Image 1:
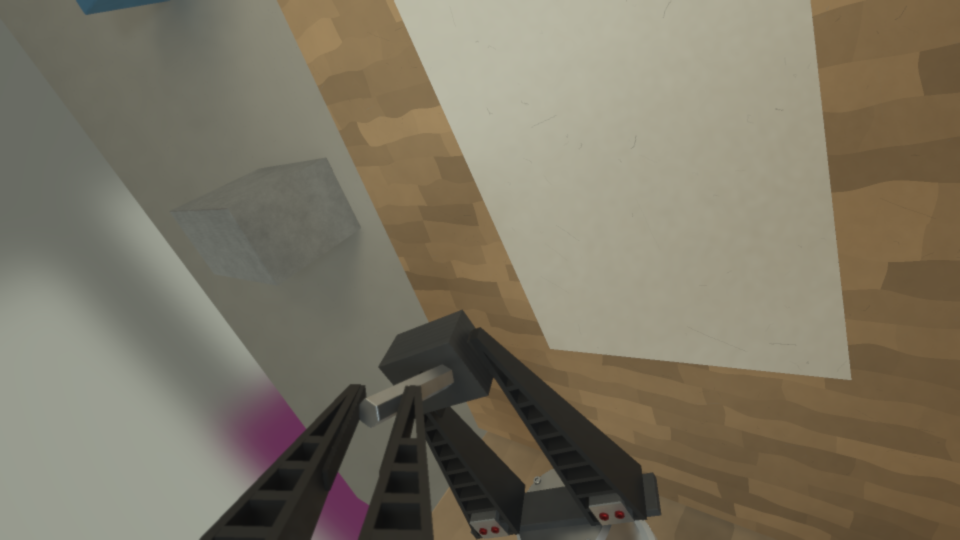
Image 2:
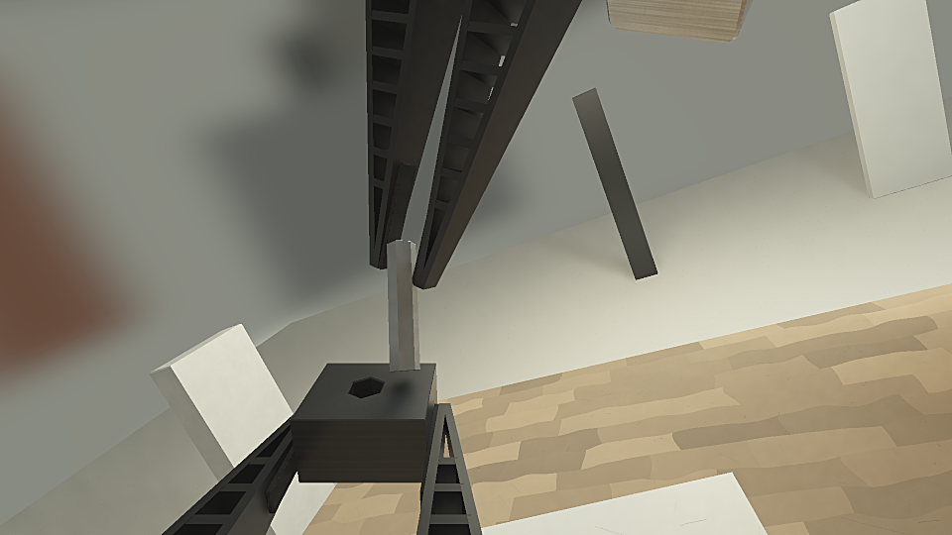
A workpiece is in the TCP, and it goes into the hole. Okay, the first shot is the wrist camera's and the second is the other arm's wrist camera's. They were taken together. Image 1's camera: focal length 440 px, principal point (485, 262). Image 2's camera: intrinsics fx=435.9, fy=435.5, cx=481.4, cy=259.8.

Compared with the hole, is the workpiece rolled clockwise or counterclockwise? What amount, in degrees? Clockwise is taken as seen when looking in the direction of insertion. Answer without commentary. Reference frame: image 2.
Clockwise, 10 deg

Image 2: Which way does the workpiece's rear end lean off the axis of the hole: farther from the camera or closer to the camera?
Farther

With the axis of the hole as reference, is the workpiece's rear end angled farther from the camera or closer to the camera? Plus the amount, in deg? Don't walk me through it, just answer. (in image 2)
Farther, 31 deg

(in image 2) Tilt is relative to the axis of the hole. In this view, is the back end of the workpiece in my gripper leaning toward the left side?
No
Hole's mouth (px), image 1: (428, 381)
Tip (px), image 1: (444, 376)
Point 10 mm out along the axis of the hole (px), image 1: (421, 398)
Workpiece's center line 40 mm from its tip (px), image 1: (377, 409)
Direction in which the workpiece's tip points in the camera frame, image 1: [0.50, -0.06, 0.87]
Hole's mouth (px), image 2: (366, 387)
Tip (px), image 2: (405, 371)
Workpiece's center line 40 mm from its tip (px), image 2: (401, 255)
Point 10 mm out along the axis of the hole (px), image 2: (363, 360)
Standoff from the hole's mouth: 0.0042 m
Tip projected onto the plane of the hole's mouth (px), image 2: (405, 381)
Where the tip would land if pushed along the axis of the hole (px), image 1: (447, 369)

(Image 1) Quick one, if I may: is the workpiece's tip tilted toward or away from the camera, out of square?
Away

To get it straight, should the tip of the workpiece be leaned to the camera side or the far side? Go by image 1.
Lean it 17° to the camera side.

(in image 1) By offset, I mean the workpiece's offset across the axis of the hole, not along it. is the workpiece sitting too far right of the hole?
yes
